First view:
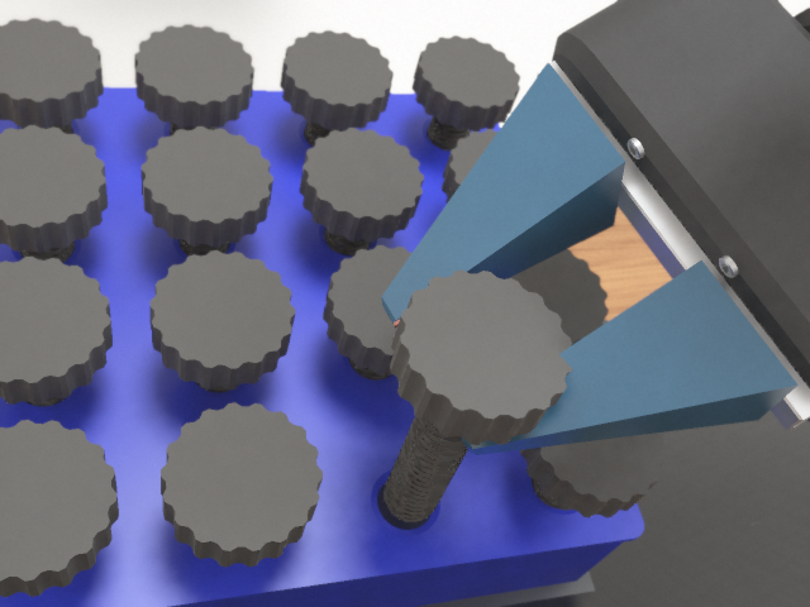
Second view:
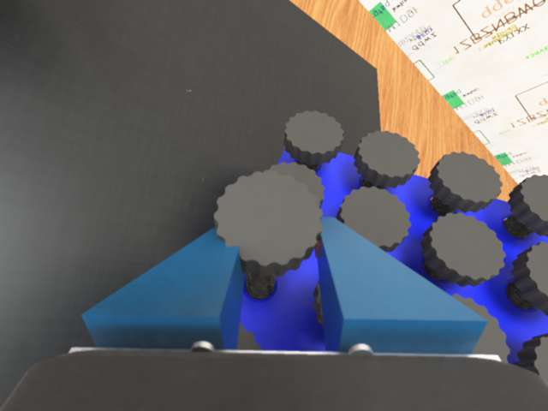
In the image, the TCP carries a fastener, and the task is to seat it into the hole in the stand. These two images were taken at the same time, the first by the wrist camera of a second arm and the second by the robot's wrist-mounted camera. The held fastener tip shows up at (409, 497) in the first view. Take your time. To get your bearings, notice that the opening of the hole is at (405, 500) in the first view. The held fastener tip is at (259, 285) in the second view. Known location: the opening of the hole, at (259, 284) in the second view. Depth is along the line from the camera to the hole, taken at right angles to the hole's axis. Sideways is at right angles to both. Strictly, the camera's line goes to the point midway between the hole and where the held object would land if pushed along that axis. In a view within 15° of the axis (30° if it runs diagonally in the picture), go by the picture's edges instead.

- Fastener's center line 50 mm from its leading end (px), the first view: (453, 409)
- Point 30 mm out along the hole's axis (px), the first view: (431, 456)
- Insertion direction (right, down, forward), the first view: [-0.21, 0.56, 0.80]
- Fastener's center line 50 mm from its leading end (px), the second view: (264, 248)
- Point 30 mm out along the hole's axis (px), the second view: (260, 264)
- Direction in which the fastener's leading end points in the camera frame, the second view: [-0.08, 0.52, 0.85]
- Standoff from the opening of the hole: 2 mm
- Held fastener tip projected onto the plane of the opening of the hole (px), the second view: (259, 286)
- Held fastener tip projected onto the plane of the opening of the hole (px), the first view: (408, 499)
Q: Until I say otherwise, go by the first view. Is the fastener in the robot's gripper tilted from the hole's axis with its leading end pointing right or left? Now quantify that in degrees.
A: Right, 1°
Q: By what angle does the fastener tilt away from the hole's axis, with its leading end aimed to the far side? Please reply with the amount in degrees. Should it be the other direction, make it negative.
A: -2
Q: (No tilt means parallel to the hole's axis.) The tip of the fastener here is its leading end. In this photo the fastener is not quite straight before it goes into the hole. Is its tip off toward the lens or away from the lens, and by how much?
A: Toward the lens, 2°
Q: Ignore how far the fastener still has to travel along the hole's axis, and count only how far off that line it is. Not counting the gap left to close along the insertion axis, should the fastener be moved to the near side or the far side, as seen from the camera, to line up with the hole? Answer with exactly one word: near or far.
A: near
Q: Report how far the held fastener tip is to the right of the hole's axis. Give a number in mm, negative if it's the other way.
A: 0
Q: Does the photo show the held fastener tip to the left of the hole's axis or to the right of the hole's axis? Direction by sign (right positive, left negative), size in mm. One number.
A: 0
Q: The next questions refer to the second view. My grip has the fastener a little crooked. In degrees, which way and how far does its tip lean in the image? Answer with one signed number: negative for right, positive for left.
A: 2°
